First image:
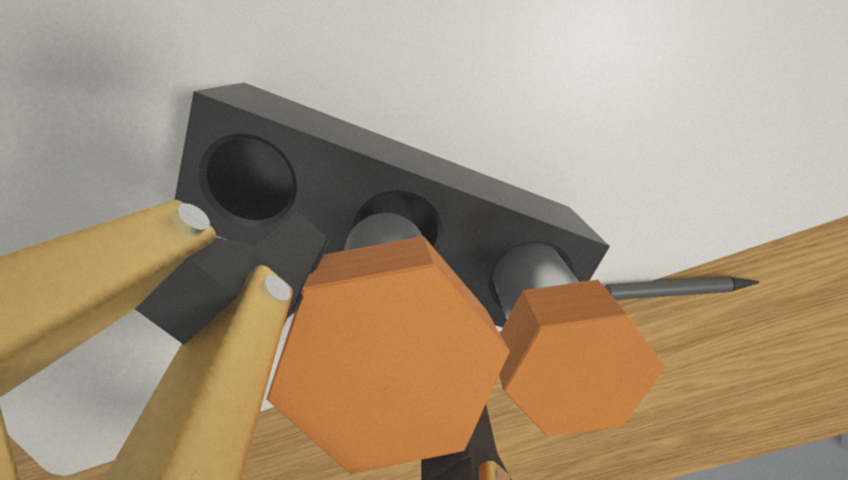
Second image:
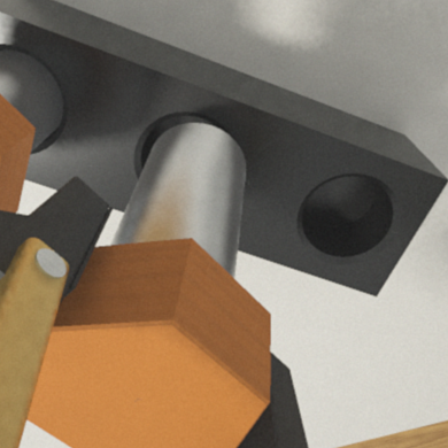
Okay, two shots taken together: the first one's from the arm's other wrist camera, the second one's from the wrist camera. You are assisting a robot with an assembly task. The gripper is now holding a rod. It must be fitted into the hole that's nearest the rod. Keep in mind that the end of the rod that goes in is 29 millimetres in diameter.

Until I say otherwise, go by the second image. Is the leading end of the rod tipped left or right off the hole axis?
right
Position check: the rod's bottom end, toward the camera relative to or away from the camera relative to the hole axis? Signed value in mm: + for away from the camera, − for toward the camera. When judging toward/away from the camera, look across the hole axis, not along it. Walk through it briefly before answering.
The second image: leading end at (198, 164), hole at (187, 164)
The first image: leading end at (385, 251), hole at (397, 233)
Let g be the gap along the axis, d the offset away from the second image's camera, and s the offset to the right in the second image
s ≈ 3.3 mm
In the second image it looks -0.9 mm out along the axis: 0.37 g + 0.93 d - 0.03 s = -0.9
In the first image it looks 6.5 mm out along the axis: 0.38 g - 0.91 d - 0.14 s = 6.5
Solving: g = 8.3 mm, d = -4.2 mm
Answer: -4.2
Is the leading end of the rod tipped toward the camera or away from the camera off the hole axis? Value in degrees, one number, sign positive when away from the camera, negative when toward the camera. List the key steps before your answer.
If it were straight, the rod would be seen about 22° from end-on
It's seen about 31° from end-on
Its back end leans 31 - 22 = 9° away from the camera, so its leading end points toward the camera
Answer: -9
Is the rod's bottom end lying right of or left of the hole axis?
right
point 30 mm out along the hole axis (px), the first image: (395, 270)
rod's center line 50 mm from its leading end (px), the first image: (387, 305)
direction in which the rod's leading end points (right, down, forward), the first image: [-0.09, -0.25, 0.96]
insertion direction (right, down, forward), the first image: [-0.03, -0.39, 0.92]
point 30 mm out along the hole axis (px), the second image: (177, 205)
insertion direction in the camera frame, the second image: [0.03, -0.44, 0.90]
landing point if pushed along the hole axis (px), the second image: (200, 154)
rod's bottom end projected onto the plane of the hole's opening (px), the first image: (386, 241)
